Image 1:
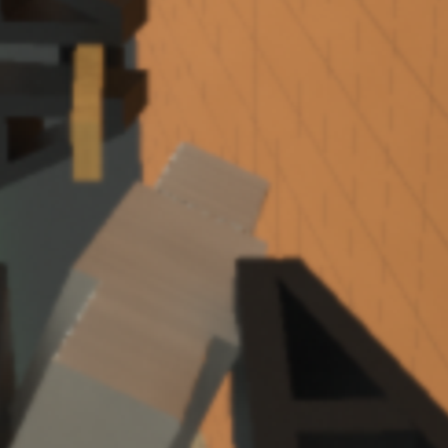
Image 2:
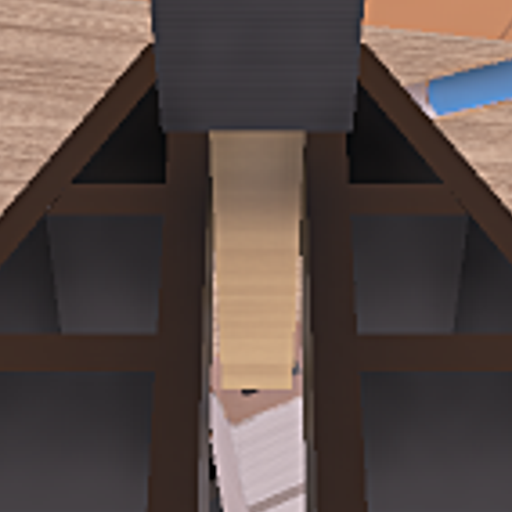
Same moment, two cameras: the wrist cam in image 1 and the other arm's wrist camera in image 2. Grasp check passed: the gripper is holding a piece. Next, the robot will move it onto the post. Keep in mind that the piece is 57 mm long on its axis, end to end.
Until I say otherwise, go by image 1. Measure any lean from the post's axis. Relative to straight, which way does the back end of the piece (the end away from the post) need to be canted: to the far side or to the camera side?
Far side
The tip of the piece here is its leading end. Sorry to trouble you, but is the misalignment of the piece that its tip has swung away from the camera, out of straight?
Yes
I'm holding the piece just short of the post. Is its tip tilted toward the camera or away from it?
Away from the camera.
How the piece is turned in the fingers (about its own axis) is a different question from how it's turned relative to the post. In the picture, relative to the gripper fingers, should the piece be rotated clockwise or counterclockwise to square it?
It should be rotated counterclockwise.
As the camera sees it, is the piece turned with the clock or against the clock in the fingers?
with
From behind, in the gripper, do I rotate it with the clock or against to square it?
against
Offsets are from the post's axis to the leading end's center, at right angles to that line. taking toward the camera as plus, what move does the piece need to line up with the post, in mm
-1 mm
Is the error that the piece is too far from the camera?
No
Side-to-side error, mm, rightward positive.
10 mm
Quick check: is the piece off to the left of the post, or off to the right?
It's off to the right.
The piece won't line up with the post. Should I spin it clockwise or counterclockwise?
Spin it 25° counterclockwise.
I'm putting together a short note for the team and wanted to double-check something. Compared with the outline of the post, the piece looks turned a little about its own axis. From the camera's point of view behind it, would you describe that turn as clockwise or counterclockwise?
Clockwise
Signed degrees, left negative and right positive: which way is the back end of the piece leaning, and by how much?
-10°
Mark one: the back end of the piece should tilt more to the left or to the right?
right
